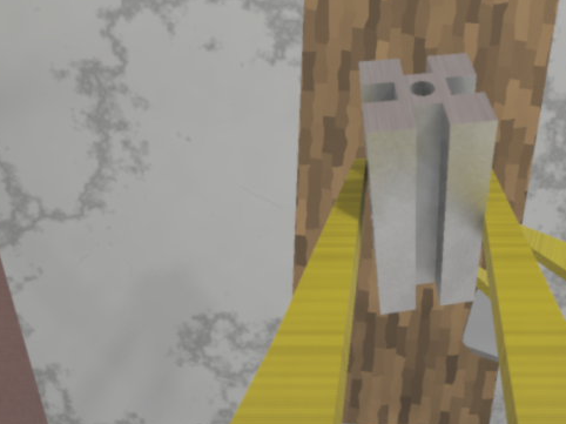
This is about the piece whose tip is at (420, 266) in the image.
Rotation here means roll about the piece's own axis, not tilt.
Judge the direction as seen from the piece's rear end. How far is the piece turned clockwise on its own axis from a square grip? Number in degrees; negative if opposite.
-9
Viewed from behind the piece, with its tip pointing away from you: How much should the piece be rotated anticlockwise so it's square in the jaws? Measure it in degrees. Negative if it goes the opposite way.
-9
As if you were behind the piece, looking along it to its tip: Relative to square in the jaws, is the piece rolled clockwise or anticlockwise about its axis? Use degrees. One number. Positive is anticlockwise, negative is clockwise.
+9
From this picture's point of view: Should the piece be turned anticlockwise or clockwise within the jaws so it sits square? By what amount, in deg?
9° clockwise
